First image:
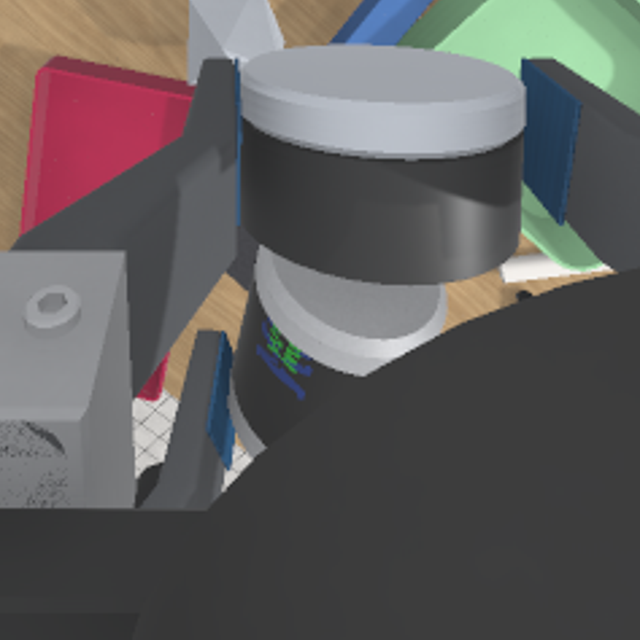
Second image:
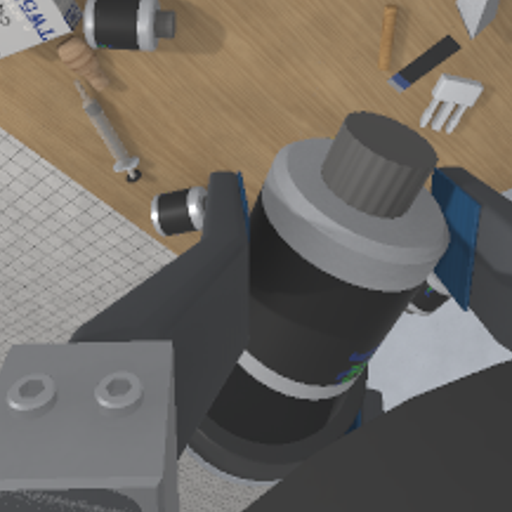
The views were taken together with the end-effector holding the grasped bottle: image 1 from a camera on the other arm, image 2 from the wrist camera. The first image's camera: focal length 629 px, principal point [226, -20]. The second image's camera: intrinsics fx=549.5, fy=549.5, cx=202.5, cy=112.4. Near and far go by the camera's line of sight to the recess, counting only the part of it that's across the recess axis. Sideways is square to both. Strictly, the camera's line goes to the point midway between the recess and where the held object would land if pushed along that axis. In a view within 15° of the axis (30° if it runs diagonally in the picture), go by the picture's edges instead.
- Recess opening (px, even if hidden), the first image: [371, 211]
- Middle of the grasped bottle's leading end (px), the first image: [354, 261]
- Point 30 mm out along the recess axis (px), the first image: [369, 357]
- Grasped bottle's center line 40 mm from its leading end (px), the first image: [312, 394]
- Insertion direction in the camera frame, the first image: [0.00, -1.00, -0.08]
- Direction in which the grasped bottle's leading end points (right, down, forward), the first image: [0.15, -0.91, -0.39]
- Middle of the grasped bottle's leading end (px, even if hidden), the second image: [285, 329]
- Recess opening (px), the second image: [265, 344]
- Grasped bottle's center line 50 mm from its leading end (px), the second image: [375, 166]
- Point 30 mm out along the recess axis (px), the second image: [286, 291]
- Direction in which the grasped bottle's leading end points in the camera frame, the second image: [-0.28, 0.83, 0.48]
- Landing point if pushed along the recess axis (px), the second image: [277, 345]
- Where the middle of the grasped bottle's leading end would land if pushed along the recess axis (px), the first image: [354, 210]

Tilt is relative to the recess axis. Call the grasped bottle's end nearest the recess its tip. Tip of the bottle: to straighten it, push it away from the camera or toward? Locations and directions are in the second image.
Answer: Away

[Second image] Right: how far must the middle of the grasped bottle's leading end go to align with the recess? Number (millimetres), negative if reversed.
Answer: -3.0

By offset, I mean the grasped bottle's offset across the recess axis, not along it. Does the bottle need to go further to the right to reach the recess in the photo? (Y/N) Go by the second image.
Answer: N

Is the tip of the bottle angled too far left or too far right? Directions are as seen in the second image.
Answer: Too far left

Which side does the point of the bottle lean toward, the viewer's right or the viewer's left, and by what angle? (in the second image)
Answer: The viewer's left, 3.8°
